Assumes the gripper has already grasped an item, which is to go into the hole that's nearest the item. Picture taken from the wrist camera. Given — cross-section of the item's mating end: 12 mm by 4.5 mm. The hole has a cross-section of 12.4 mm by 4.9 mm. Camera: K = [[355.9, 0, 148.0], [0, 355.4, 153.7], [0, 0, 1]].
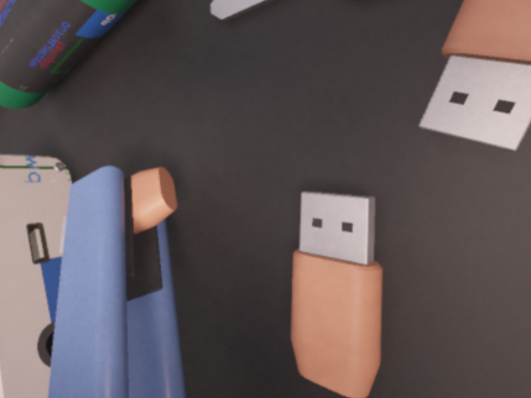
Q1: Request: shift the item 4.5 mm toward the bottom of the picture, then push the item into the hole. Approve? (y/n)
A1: No. That move goes the wrong way. Tilt the item's tail end 14° to the left and 7° toward the bottom of the picture, pivoting on its tip. Roll it 24° anticlockwise, as seen from its tail end. Shift the item 4.5 mm toward the top of the picture. Then slide it straight in.
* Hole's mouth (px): (38,242)
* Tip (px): (66,236)
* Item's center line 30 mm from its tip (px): (150,196)
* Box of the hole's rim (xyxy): [27, 224, 48, 262]
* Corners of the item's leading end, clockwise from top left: (62,216), (73,222), (70,258), (58,253)
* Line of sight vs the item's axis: 49°
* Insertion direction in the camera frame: [-0.64, 0.45, 0.62]
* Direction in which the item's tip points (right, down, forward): [-0.80, 0.44, 0.40]
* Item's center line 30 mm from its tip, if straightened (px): (129,197)
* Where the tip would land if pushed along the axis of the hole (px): (35,256)
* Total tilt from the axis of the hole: 16°
